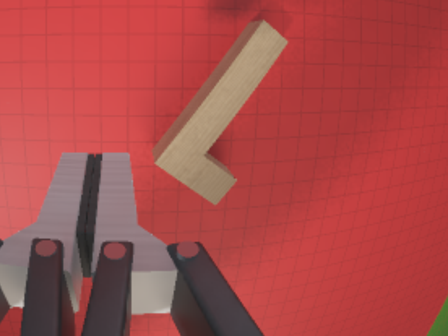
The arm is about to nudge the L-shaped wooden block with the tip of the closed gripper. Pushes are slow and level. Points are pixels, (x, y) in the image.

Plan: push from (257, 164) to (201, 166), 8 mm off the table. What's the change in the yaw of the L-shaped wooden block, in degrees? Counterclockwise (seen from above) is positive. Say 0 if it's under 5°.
-28
